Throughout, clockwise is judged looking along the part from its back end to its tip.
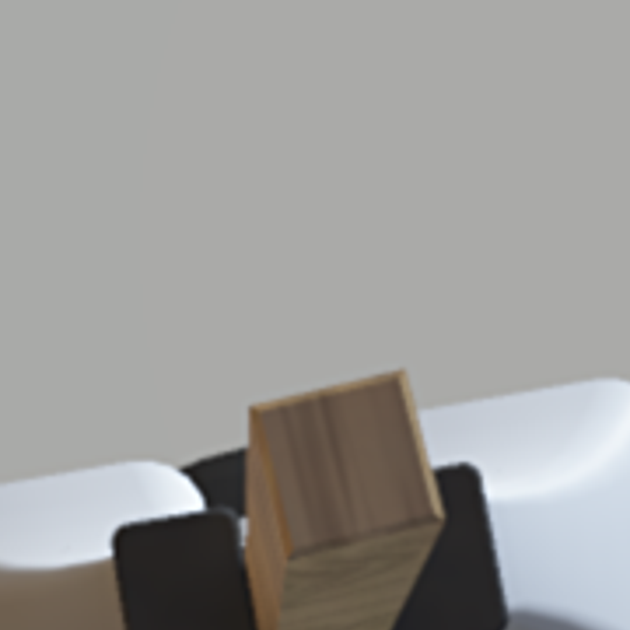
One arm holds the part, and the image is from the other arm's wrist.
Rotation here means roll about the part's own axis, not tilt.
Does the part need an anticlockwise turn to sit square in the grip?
yes
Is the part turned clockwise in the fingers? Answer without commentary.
yes
